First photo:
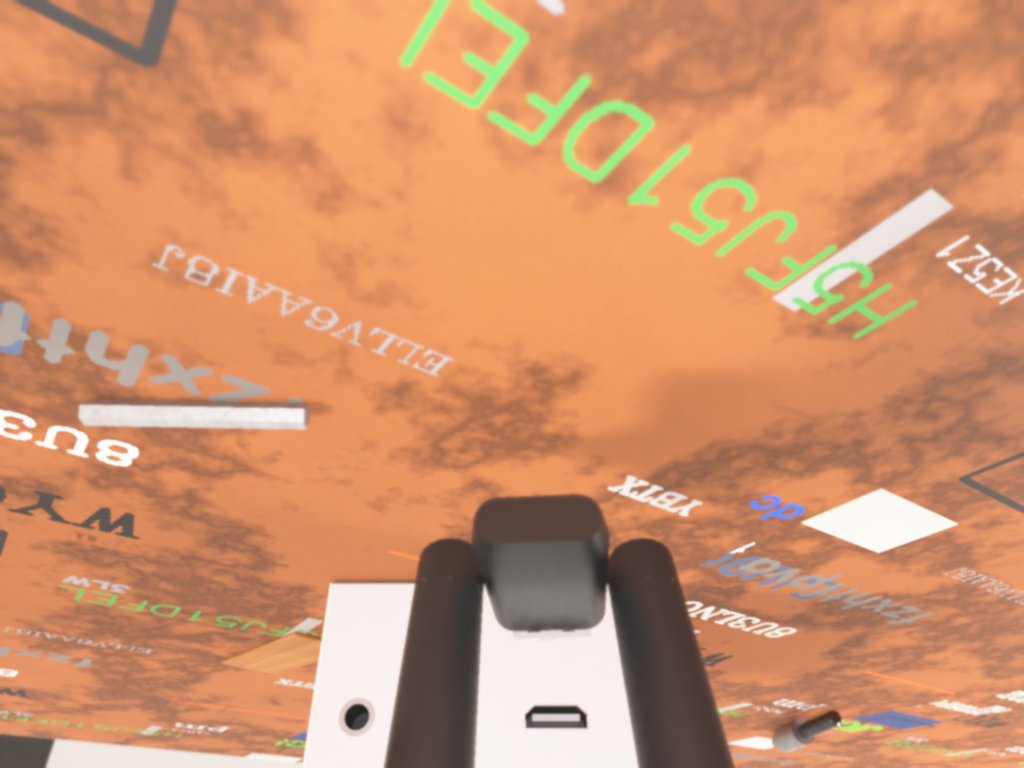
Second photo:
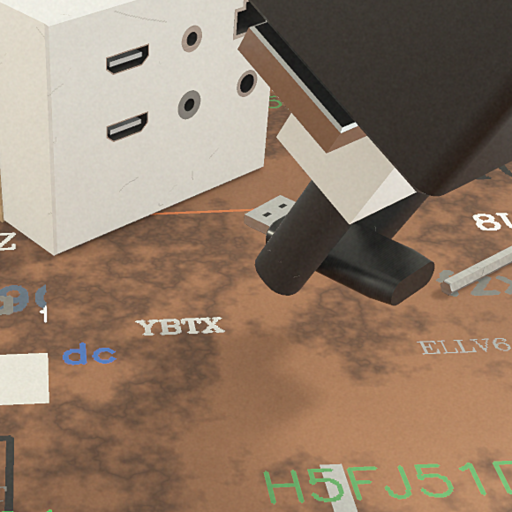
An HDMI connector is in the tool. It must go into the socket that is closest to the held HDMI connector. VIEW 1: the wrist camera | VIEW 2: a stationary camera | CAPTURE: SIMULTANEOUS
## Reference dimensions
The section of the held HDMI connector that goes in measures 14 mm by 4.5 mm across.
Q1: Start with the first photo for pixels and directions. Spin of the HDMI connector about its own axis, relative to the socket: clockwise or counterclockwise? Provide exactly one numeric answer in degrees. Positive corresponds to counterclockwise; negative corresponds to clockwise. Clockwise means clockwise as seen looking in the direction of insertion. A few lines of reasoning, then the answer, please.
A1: Across its tip, its midline runs from [514, 626] to [590, 624]
Matched to the socket, that would run from [514, 626] to [590, 624]
So it's rolled about 0°
So: 0

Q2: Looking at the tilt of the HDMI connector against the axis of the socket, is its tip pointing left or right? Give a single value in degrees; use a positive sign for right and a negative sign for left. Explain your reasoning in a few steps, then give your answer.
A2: Tip at [551, 625]
30 mm back along its center line: [543, 563]
If it were straight, that would be at [560, 563]
The difference has a component of 17.2 px left
At about 6.65 px/mm, that's 17.2 / 6.65 = 2.6 mm
Its rear end leans asin(2.6 / 30) = 5° that way, so its tip points right
So: 5

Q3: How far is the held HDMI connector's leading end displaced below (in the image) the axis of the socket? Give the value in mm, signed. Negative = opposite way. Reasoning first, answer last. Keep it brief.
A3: Tip at [551, 625], socket at [556, 716]
Gap along the axis ≈ 50.9 mm
Pushed straight in, it lands at [542, 692]
Its miss has a component of 24.9 px toward the top of the picture
Scale that way ≈ 4.48 px/mm
Offset = 24.9 / 4.48 = 5.6 mm
So: -5.6

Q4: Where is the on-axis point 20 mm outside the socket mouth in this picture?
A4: [560, 697]

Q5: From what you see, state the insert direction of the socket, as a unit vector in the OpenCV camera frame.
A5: [0.00, 0.58, 0.81]

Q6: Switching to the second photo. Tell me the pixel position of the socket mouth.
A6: [127, 127]

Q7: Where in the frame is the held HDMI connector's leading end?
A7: [261, 211]

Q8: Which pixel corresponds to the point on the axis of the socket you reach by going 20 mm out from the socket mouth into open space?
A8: [173, 153]

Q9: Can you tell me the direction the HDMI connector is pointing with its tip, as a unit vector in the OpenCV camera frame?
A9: [-0.66, -0.41, 0.63]

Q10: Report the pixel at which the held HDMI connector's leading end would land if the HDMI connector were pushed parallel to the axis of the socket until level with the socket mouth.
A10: [135, 142]
